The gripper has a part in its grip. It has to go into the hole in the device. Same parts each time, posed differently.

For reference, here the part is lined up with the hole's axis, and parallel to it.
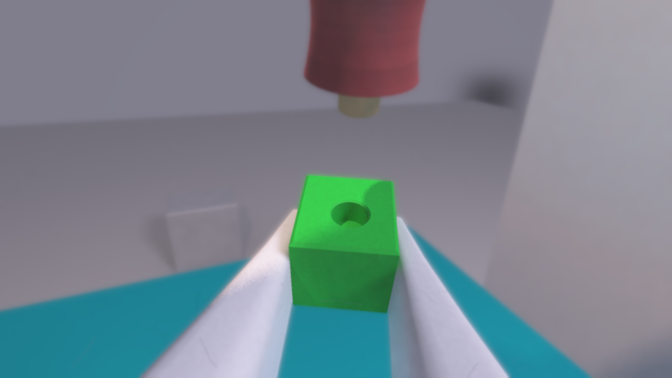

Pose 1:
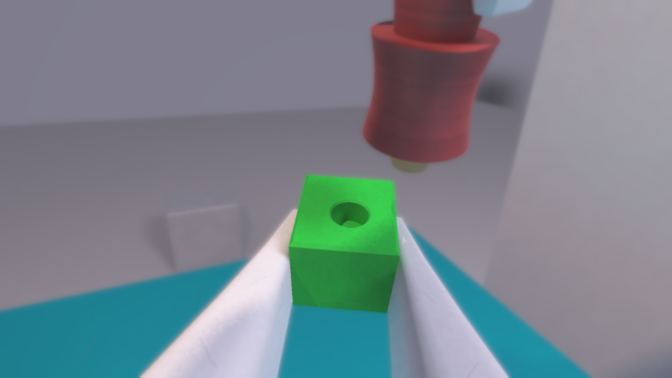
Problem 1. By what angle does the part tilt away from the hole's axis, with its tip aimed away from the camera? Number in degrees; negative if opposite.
0
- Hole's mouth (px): x=349, y=213
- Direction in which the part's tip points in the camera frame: [-0.03, 0.79, 0.61]
